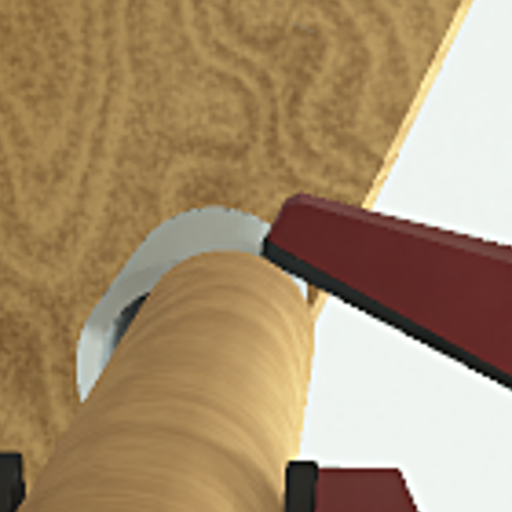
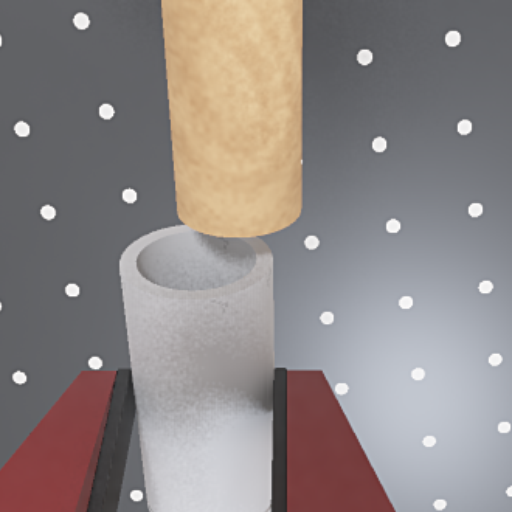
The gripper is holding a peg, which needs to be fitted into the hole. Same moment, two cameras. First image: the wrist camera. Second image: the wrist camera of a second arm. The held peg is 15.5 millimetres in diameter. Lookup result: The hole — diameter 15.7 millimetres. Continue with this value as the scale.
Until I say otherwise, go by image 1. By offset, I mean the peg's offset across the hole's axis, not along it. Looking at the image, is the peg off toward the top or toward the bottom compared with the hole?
It's off toward the top of the image.
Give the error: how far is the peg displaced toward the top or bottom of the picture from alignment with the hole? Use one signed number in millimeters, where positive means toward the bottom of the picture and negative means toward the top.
-4.4 mm
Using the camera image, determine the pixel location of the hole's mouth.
x=185, y=370
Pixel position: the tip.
x=226, y=337
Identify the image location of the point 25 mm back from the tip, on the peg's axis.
x=206, y=393
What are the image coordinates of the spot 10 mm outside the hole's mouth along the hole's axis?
x=176, y=391
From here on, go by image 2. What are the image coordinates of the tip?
x=239, y=207
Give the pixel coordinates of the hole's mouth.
x=196, y=259
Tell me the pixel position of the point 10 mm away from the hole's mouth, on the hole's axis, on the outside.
x=191, y=189
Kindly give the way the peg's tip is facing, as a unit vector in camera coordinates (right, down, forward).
[0.00, 0.81, 0.59]
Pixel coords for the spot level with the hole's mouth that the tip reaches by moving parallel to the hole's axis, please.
x=241, y=265
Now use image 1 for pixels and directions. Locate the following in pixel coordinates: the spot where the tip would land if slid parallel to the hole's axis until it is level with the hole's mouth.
x=232, y=322
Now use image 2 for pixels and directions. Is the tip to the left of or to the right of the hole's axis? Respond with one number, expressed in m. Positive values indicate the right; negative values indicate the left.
+0.0058
